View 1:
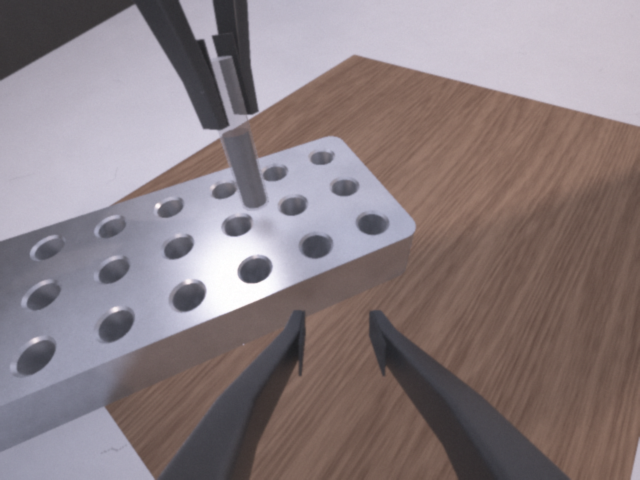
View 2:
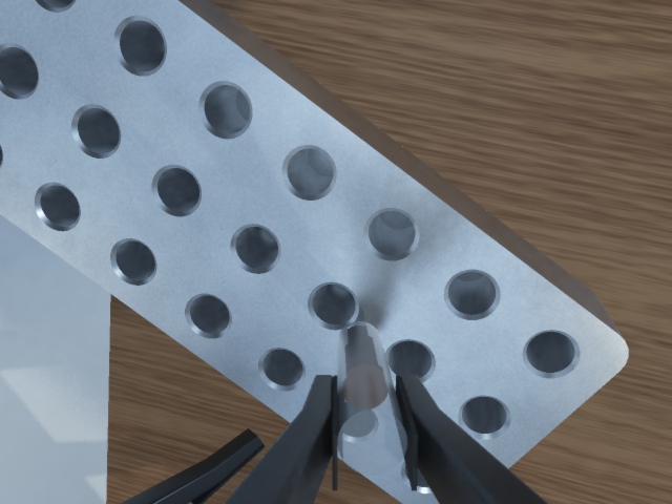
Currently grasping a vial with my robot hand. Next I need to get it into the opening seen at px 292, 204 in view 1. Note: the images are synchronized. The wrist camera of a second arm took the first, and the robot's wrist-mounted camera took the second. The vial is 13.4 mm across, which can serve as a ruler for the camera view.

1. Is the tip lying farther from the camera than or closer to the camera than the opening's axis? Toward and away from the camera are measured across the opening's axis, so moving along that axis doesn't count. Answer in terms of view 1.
closer

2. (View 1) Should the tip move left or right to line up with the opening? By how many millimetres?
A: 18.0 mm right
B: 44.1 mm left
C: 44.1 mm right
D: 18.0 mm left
A

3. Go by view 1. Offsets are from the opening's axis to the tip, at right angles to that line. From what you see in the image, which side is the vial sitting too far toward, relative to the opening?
The left

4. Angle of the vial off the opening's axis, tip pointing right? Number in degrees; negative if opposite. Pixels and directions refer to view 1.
0

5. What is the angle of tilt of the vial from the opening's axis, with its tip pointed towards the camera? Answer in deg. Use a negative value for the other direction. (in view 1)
15

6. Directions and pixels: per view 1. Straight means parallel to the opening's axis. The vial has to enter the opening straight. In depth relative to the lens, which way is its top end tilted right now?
Away from the lens
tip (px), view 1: (256, 204)
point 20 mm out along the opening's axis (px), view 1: (287, 174)
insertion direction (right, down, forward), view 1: [0.07, 0.63, 0.77]
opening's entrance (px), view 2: (409, 362)
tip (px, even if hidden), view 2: (359, 341)
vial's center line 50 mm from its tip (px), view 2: (368, 413)
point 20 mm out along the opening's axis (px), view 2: (405, 397)
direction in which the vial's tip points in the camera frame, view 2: [0.00, -0.15, 0.99]
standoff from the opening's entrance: 8.8 mm
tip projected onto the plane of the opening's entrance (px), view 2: (363, 328)
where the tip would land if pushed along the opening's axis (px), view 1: (259, 216)
